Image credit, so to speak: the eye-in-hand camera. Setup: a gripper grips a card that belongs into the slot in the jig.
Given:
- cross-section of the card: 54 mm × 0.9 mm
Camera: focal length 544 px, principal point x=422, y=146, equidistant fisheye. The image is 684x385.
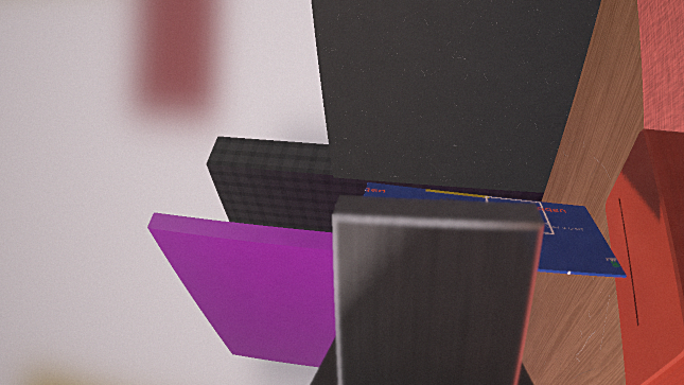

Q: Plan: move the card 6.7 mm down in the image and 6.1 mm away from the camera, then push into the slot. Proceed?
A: No. Swing the card's rear end 2° down in the image and 2° away from the camera, pivoting on its tip. Roll it 32° clockwise, as seen from its rear end. Then make that move, and slide it straight in.
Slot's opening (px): x=628, y=257
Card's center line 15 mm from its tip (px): x=563, y=234
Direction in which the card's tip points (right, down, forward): [0.99, 0.12, 0.01]
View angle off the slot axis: 69°
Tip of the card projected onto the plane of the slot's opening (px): x=635, y=239
